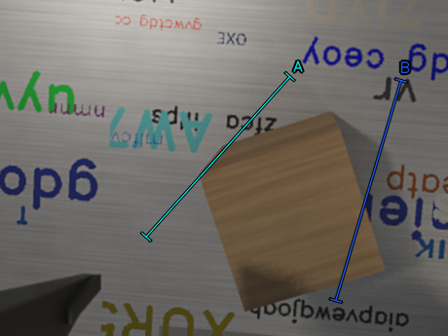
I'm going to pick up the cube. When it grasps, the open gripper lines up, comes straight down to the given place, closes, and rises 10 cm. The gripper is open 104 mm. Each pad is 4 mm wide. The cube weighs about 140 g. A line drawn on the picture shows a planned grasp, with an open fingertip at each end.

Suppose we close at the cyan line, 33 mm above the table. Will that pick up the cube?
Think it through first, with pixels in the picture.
Open fingertips: (146, 236) and (289, 76)
Way in: clear.
The fingers overlap it by 28 mm from their tips.
They meet a corner or a slope.
That's too steep for friction to hold.
Answer: No.
